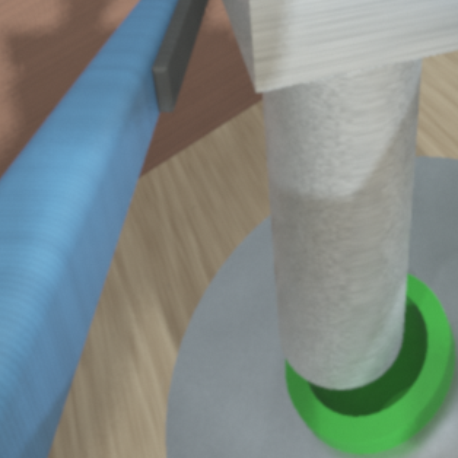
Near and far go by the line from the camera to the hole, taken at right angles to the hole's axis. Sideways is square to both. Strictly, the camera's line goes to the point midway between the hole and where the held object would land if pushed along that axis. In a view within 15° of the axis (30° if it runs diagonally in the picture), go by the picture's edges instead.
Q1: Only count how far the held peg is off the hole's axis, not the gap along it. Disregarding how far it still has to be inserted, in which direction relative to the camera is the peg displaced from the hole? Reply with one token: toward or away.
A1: away

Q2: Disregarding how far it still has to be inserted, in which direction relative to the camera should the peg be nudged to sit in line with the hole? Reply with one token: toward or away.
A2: toward

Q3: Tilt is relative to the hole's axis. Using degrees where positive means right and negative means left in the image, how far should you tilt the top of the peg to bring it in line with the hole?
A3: -18°

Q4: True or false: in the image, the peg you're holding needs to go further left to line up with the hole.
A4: False

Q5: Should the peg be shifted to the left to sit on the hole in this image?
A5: No

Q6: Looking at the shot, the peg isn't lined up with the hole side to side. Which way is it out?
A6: Left
